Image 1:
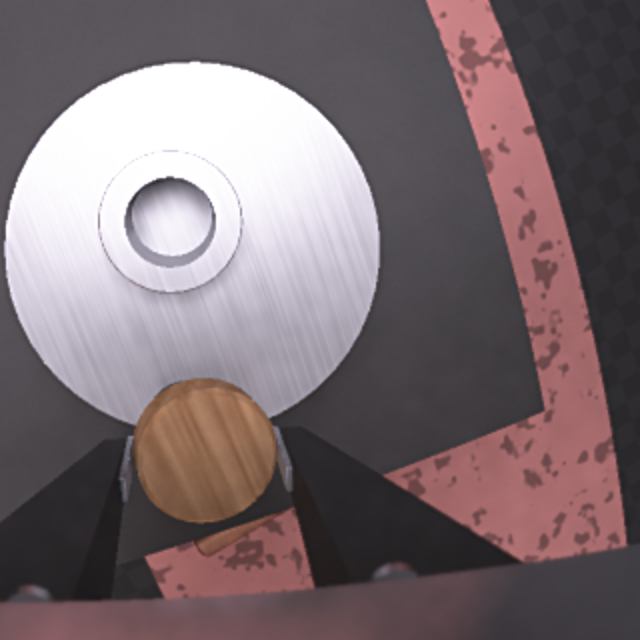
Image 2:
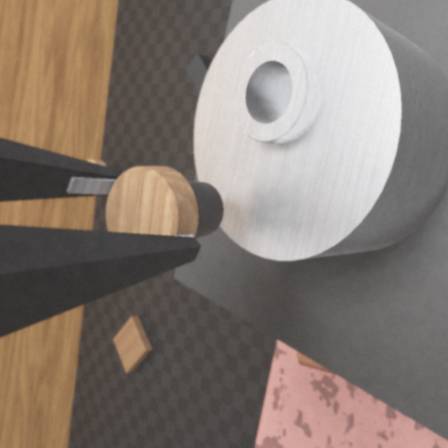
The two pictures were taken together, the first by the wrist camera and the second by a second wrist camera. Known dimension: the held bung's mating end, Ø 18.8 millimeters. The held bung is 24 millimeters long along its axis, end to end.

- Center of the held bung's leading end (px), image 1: (185,418)
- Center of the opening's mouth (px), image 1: (170,222)
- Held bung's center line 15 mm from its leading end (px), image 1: (199,442)
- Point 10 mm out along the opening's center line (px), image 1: (169,225)
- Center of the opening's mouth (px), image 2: (267,92)
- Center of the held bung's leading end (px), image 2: (202,208)
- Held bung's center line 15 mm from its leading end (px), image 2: (165,213)
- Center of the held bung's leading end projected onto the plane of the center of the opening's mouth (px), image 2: (215,208)
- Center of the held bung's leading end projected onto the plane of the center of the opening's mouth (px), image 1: (185,410)
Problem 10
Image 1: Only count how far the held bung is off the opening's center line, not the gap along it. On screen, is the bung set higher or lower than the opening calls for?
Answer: lower
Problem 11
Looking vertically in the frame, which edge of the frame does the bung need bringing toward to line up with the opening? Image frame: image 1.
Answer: The top edge
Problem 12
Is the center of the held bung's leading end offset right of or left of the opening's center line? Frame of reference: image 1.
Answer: Right
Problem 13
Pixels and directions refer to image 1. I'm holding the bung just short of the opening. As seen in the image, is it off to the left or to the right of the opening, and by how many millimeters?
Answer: To the right, 3.6 mm
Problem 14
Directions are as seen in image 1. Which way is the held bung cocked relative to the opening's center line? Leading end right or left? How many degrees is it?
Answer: 10 degrees left
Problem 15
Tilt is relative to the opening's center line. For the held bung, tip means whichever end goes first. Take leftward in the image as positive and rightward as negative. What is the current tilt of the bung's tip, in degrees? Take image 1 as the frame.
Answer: 10°
